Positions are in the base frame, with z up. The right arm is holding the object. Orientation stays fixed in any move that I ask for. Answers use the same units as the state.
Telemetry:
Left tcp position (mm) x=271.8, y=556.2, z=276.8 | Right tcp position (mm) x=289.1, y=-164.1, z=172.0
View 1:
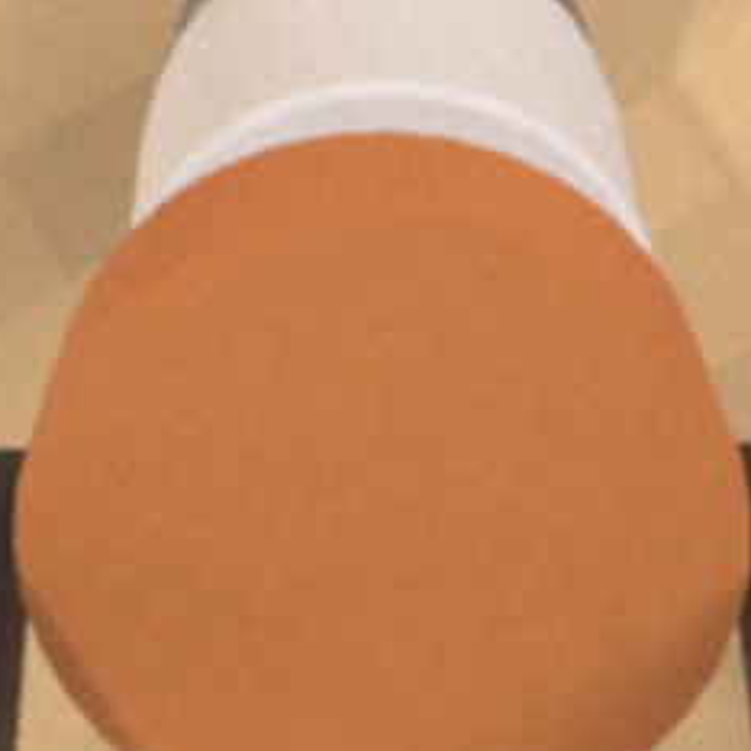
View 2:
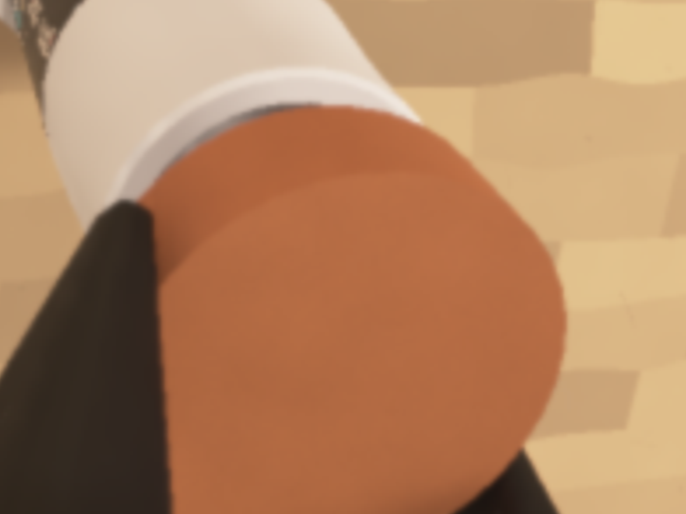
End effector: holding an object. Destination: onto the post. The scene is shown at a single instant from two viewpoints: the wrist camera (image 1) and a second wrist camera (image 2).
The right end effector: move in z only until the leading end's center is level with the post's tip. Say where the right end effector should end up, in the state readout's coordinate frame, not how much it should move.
x=289.1, y=-164.1, z=158.0
